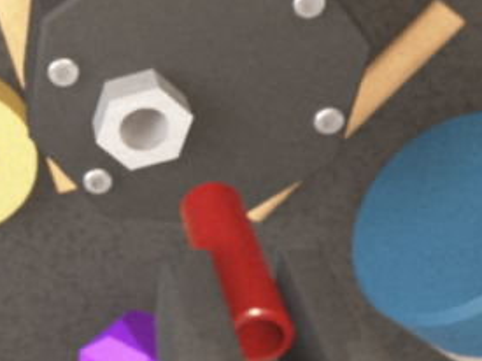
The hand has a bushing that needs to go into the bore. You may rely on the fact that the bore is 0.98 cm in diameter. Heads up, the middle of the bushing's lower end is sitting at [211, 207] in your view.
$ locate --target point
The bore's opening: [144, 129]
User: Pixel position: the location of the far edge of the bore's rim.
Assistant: [150, 149]
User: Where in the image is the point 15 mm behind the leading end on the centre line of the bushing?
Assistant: [233, 271]
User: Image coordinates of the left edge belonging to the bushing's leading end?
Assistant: [181, 215]
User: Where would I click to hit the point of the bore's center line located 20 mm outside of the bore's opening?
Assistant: [161, 190]
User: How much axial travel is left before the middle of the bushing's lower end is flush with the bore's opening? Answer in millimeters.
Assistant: 36 mm
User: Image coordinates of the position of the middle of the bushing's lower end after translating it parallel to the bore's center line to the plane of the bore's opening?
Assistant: [171, 91]
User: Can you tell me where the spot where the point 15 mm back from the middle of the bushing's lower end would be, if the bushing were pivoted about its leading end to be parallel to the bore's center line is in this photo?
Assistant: [233, 271]
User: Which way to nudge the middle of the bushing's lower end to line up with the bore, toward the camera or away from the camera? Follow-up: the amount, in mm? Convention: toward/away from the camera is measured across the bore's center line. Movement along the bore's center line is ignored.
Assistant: Away, 6 mm
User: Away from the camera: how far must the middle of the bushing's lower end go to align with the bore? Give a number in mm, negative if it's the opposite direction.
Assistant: 6
